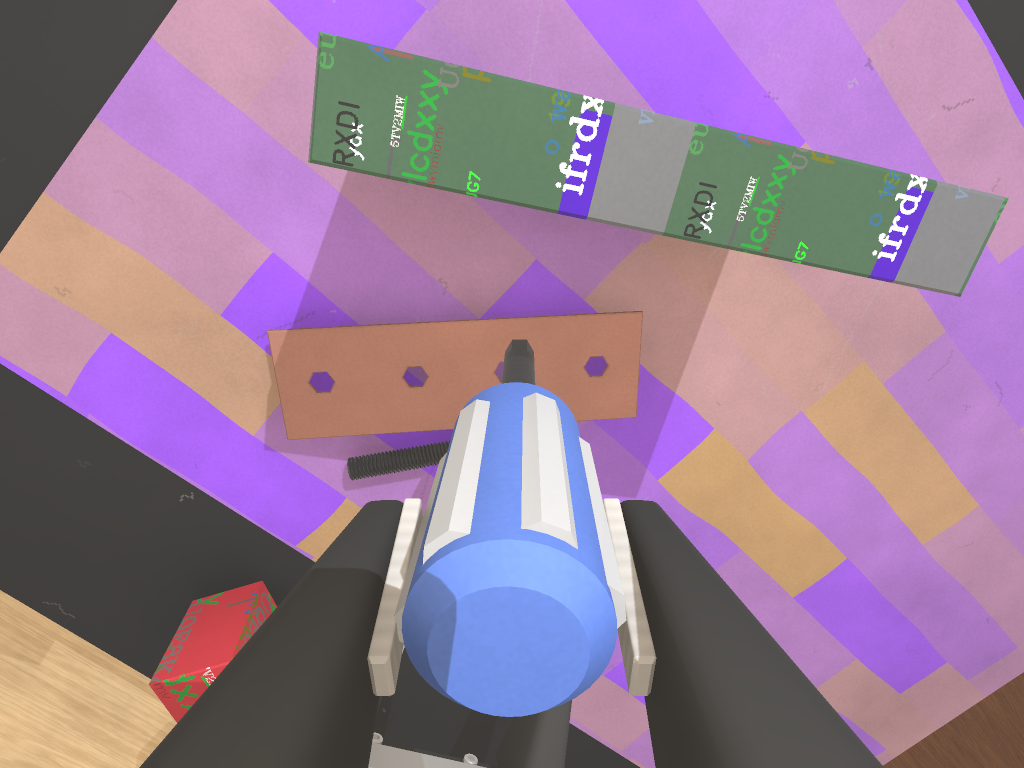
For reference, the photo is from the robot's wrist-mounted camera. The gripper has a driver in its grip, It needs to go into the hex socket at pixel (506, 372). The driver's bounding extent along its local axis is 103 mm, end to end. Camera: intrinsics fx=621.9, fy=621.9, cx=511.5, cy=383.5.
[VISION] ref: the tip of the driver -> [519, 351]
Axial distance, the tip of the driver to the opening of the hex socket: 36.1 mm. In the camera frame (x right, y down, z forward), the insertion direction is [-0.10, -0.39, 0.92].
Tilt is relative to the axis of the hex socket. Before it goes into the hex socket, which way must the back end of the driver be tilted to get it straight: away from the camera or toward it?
The back end must be tilted 5° away from the camera.
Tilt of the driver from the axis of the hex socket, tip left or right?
Right
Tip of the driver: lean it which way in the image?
Left
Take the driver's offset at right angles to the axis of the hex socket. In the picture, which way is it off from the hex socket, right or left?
right
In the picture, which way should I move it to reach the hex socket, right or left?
left
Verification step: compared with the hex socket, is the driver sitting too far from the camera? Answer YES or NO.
NO
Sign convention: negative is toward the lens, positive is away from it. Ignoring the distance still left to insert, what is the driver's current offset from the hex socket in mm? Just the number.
-20
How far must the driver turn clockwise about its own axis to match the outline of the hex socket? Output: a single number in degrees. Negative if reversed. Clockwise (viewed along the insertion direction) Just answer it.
-2
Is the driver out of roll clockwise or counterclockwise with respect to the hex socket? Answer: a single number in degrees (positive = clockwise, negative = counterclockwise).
+2
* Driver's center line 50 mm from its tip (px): [516, 430]
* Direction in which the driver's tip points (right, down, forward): [0.02, -0.33, 0.94]
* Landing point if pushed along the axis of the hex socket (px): [506, 310]
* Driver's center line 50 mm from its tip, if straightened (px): [549, 447]
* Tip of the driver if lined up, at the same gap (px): [518, 423]
